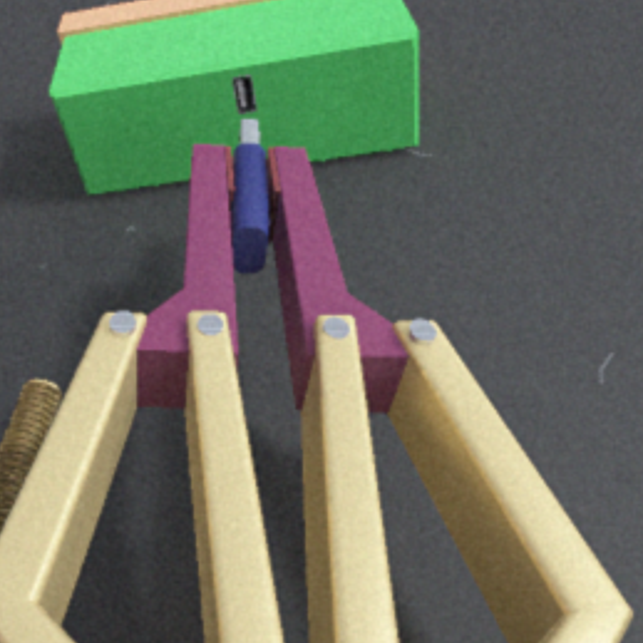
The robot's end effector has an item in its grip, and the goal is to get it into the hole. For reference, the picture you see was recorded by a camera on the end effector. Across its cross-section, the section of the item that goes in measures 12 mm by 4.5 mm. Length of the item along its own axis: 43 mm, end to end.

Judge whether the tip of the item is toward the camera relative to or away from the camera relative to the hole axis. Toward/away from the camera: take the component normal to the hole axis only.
toward
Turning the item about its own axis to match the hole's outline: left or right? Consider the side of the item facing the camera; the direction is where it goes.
left
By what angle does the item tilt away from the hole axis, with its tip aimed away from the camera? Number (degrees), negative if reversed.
4
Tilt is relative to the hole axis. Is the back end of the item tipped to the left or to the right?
left
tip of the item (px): (247, 138)
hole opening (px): (244, 94)
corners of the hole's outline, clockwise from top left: (232, 78), (250, 75), (256, 110), (239, 113)
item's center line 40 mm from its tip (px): (248, 240)
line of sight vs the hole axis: 34°
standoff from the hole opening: 0.027 m
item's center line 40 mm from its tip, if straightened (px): (260, 249)
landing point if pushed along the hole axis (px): (241, 82)
